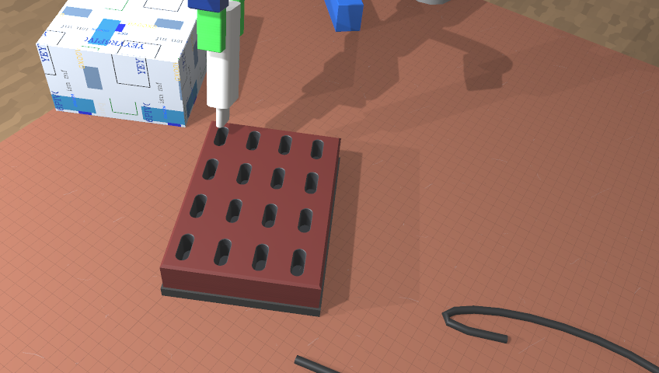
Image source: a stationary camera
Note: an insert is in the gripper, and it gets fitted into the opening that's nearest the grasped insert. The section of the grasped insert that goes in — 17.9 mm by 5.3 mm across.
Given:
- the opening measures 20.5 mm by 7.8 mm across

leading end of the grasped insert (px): [222, 122]
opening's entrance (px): [221, 136]
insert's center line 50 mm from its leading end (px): [223, 57]
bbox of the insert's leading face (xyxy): [216, 118, 228, 127]
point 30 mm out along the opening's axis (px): [219, 104]
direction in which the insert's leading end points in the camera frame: [-0.10, 0.85, 0.51]
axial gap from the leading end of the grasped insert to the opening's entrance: 9.4 mm
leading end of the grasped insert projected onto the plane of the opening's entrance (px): [223, 132]
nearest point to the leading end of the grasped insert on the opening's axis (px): [220, 126]
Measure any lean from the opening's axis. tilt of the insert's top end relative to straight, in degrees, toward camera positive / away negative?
-16°
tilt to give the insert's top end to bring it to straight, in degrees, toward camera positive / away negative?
+16°
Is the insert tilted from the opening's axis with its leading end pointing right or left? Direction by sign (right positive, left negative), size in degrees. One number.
-3
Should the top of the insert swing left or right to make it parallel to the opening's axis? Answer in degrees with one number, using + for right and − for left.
-3
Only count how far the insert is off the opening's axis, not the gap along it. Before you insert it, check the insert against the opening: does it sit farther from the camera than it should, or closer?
Farther
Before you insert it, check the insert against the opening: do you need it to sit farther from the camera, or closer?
Closer
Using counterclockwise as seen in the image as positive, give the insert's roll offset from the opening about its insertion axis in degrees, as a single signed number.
-7
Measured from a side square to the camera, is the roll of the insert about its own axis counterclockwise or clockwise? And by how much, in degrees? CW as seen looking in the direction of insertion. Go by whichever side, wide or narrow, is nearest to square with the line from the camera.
clockwise, 20°
